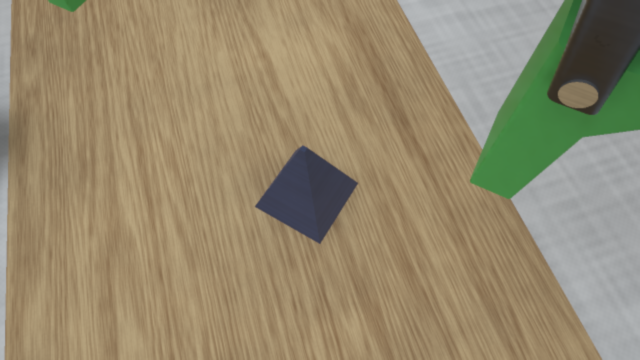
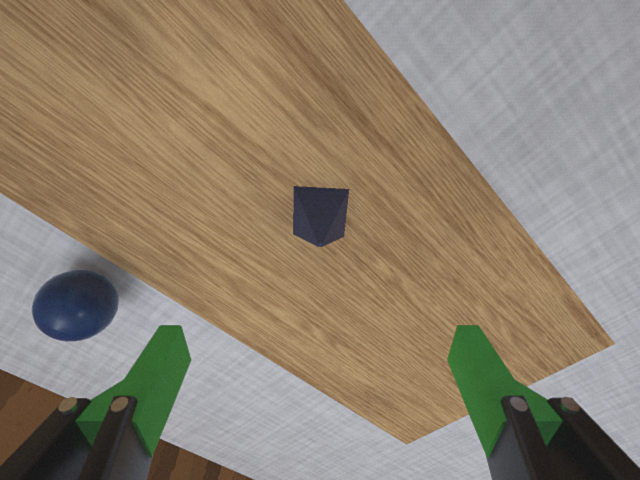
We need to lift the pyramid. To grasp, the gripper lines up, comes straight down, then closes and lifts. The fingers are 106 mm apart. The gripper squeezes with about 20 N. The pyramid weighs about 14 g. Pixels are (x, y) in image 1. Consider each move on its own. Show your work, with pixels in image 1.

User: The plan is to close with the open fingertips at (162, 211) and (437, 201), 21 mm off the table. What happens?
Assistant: Way in: clear.
The fingers overlap it by 12 mm from their tips.
They meet a corner or a slope.
That's too steep for friction to hold.
Answer: It slips out as the fingers close.

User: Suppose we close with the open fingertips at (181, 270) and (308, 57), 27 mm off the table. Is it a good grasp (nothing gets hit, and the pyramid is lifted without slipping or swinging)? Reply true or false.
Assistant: Way in: clear.
Between the pads: nothing. They close 5 mm to the side of it.
Answer: false

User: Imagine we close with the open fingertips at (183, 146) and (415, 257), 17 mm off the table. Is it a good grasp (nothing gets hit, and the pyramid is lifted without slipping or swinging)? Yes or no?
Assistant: Way in: clear.
The fingers overlap it by 22 mm from their tips.
Width at the pads: 20 mm
Once gripped, the pads press on it about 25° from head-on.
Weight: about 14 g
Center of mass: (306, 184), 5 mm horizontally from the middle of where it's gripped
The pads can hold that.
Answer: Yes

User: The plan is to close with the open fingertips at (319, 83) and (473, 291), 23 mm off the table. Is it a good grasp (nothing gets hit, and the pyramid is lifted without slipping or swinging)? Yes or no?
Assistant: Way in: clear.
Between the pads: nothing. They close 7 mm to the side of it.
Answer: No
